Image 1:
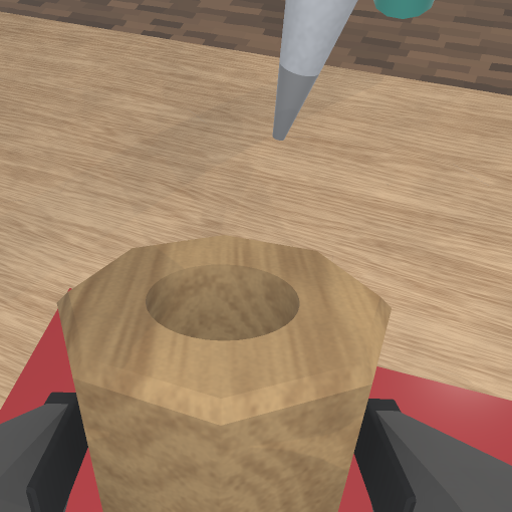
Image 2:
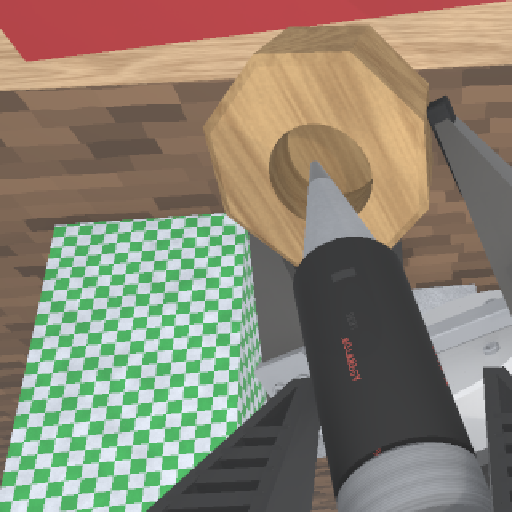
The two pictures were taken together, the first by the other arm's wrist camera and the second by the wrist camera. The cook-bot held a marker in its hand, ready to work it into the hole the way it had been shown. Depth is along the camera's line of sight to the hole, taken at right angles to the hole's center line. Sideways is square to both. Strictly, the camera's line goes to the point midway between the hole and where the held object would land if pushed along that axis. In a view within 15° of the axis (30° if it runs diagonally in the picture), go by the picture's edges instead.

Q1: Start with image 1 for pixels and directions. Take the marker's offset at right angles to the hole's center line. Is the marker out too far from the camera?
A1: Yes
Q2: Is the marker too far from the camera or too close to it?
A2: Too far from the camera, by 8.1 mm.
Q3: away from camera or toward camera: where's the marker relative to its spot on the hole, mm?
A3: away from camera, 8.1 mm
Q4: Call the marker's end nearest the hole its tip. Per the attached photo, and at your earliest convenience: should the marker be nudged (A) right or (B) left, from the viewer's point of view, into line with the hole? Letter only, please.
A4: B
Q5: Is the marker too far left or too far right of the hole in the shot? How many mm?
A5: Right, 7.2 mm
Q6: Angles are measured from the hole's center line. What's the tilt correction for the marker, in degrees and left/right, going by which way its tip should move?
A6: 11° right
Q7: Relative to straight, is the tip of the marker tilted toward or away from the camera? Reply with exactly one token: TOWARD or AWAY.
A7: AWAY
